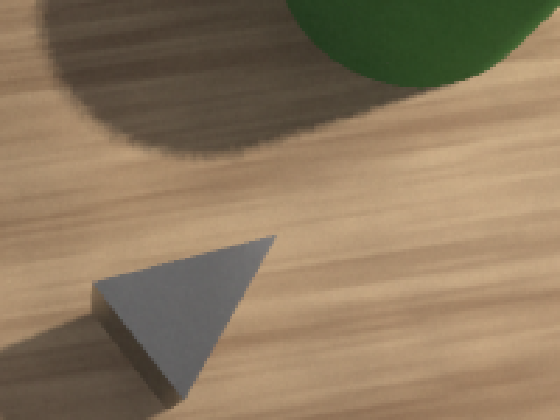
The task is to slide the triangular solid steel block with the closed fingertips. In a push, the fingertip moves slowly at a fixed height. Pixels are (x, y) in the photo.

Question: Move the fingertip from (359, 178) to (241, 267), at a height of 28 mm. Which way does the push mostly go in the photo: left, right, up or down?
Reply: left

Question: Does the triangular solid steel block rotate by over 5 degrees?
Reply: No
